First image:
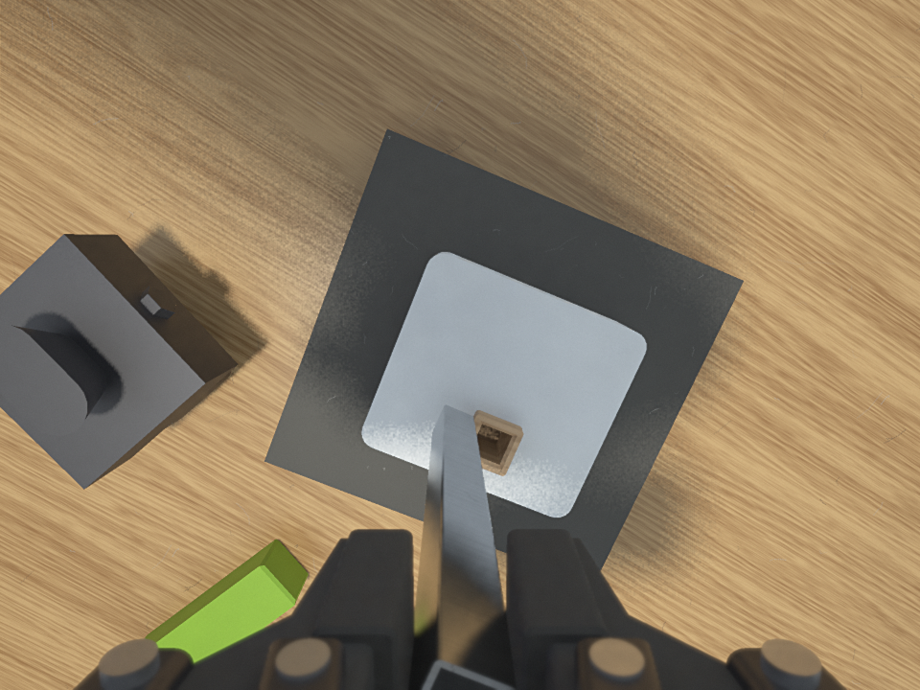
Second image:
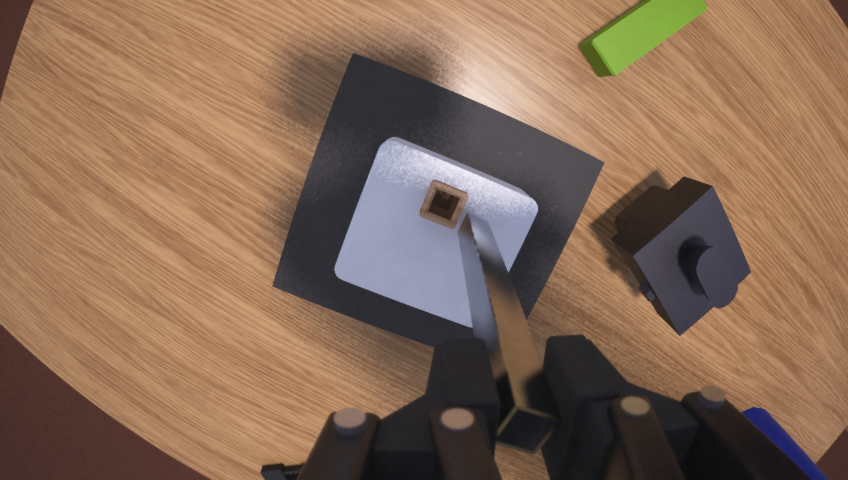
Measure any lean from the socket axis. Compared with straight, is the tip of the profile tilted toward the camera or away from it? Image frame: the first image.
The tip is tilted 2° away from the camera.
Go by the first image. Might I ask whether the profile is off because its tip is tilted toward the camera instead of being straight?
No
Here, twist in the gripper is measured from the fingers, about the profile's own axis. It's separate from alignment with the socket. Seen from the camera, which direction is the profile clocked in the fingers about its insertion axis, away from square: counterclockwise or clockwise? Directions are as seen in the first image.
clockwise
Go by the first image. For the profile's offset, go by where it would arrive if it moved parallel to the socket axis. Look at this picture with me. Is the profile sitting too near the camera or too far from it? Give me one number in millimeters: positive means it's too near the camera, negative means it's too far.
+9.0 mm
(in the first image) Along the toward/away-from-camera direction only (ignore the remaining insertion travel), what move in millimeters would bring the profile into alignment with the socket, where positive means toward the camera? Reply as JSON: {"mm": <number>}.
{"mm": -9.0}
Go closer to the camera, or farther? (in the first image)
Farther.
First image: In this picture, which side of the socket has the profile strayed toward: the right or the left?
It has strayed toward the left.
